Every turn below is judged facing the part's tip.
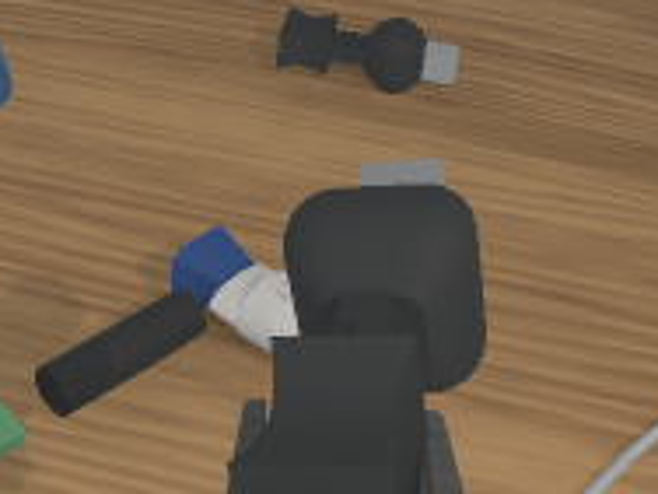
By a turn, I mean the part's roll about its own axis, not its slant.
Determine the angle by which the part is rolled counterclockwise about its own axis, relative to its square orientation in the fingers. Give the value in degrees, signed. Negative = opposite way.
-15

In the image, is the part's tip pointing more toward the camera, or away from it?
Away

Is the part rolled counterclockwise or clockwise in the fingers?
Clockwise
